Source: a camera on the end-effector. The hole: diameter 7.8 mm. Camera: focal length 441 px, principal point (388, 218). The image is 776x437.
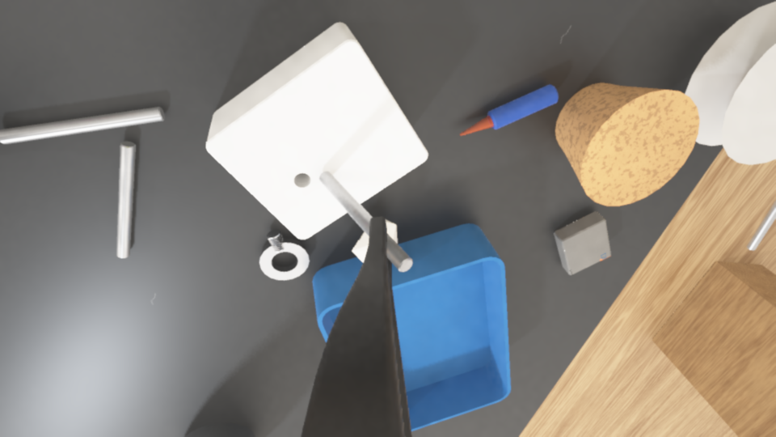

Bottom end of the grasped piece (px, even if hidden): (324, 176)
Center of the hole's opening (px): (302, 180)
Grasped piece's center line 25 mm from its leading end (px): (351, 205)
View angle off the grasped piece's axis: 40.6°
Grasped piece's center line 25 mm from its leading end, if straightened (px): (331, 206)
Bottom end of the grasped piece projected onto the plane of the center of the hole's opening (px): (324, 175)

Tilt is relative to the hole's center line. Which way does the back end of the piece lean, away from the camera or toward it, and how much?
Away from the camera, 5.8 degrees.

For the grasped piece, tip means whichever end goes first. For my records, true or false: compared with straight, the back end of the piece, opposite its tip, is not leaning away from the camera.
False

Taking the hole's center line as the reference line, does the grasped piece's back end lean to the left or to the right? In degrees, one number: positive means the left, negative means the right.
-19.3

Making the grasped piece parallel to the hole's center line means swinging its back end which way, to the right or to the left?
Left
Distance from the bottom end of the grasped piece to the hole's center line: 10 mm
